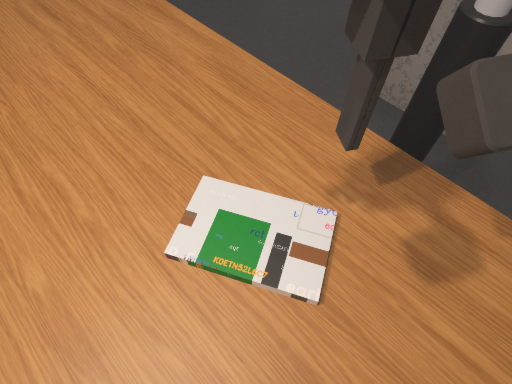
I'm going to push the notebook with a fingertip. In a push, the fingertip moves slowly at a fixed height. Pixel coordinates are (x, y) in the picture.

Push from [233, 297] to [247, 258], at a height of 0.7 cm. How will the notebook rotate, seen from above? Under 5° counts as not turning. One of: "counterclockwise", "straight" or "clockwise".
straight
